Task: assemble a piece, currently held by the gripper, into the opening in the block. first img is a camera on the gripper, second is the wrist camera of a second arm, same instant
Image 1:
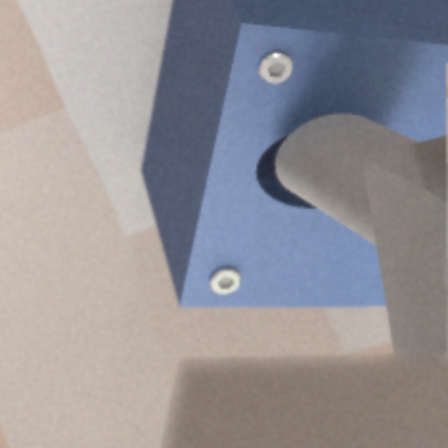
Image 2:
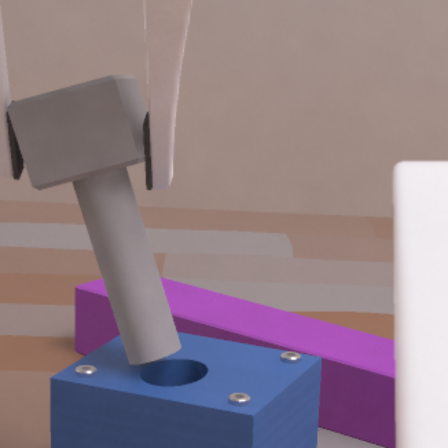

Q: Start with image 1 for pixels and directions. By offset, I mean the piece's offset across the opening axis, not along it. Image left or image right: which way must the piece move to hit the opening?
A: Image left
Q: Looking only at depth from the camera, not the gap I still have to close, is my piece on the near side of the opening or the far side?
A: It's on the near side.
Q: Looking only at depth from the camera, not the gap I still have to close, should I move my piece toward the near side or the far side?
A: Toward the far side.
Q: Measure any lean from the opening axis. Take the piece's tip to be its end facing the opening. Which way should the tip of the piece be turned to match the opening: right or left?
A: Right
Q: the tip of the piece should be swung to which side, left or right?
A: right
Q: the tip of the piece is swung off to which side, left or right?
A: left
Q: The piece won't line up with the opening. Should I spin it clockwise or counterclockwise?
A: Spin it 17° clockwise.
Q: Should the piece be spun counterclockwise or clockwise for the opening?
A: Clockwise
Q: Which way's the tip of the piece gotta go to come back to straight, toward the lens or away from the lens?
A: Toward
